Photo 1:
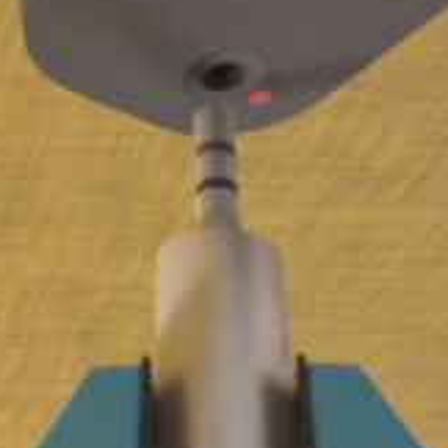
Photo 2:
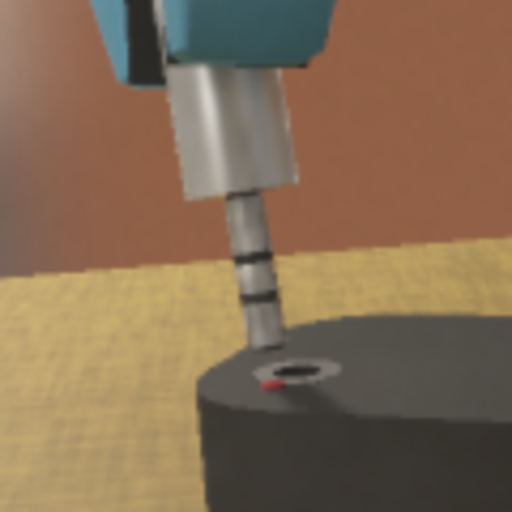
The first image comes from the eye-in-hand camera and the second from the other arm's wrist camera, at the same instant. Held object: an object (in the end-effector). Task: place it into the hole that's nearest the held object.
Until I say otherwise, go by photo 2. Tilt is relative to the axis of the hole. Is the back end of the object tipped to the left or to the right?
left

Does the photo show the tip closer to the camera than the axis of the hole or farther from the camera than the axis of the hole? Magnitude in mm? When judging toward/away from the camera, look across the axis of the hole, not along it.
1 mm farther

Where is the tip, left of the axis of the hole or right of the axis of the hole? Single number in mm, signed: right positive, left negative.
-2

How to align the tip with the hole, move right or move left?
Right

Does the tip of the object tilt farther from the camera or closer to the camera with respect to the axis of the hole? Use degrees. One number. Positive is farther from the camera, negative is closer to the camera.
-11

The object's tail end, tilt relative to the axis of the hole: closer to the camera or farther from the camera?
Farther
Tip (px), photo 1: [214, 110]
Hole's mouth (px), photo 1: [223, 76]
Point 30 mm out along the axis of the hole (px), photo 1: [329, 428]
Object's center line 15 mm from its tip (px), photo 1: [220, 271]
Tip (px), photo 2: [268, 350]
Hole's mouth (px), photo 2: [297, 371]
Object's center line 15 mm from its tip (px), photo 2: [240, 181]
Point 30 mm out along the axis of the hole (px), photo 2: [270, 26]
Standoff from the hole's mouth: 2 mm
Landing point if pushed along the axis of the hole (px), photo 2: [270, 372]
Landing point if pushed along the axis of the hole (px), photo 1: [209, 92]

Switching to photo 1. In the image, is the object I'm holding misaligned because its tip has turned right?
Yes

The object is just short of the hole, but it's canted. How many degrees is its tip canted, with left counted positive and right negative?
-12°
